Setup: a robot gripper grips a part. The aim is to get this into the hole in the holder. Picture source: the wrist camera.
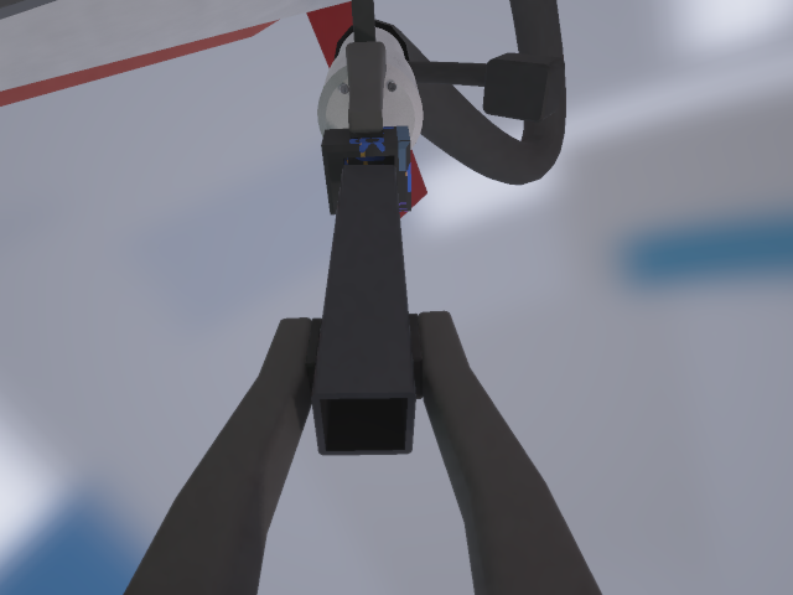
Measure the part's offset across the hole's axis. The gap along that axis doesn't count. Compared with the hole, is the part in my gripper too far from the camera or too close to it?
It's too close to the camera.

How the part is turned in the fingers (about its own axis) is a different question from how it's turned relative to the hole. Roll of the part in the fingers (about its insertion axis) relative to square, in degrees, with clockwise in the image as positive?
3°

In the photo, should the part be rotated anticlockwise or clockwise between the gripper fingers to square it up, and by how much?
It should be rotated 3° anticlockwise between the fingers.

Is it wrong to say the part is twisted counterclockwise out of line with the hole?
Yes
